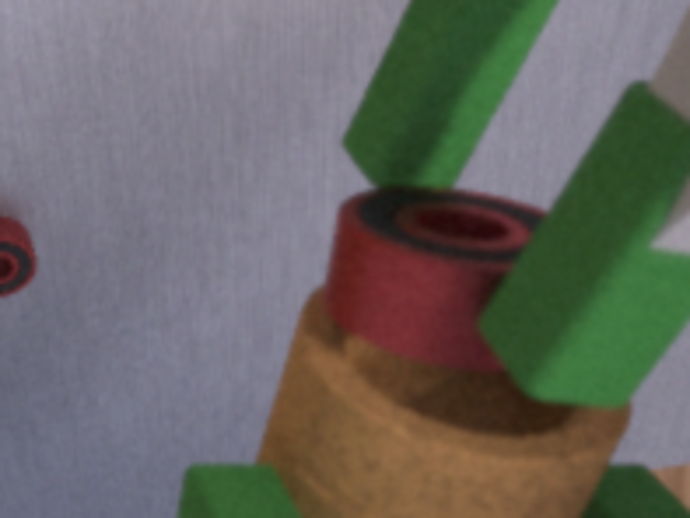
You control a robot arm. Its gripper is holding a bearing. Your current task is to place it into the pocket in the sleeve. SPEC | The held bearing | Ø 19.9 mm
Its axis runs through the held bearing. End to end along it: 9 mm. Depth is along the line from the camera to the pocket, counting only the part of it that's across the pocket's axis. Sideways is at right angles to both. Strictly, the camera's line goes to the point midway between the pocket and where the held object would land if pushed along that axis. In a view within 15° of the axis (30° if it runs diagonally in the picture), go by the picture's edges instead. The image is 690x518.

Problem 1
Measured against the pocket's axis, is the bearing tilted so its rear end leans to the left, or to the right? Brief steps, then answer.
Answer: Leading end at (440, 316)
10 mm back along its center line: (463, 213)
If it were straight, that would be at (476, 225)
The difference has a component of 16.1 px to the left
At about 13.12 px/mm, that's 16.1 / 13.12 = 1.2 mm
Its rear end leans asin(1.2 / 10) = 7° that way, so its leading end points to the right
=> Left

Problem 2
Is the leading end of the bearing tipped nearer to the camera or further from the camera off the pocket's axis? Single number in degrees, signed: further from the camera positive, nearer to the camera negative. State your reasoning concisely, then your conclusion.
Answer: If it were straight, the bearing would be seen about 57° from end-on
It's seen about 66° from end-on
Its rear end leans 66 - 57 = 9° further from the camera, so its leading end points nearer to the camera
=> -9

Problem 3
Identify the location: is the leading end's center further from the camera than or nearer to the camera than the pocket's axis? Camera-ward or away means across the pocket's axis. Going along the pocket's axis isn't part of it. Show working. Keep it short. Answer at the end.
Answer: Leading end at (440, 316), pocket at (459, 352)
Gap along the axis ≈ 4.8 mm
Pushed straight in, it lands at (425, 356)
Its miss has a component of 14.9 px nearer to the camera
Scale that way ≈ 6.19 px/mm
Offset = 14.9 / 6.19 = 2.4 mm
=> Nearer
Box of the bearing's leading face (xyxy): [322, 270, 568, 371]
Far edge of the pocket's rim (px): (480, 298)
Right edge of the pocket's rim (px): (582, 395)
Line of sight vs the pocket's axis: 55 deg
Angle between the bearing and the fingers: 15 deg
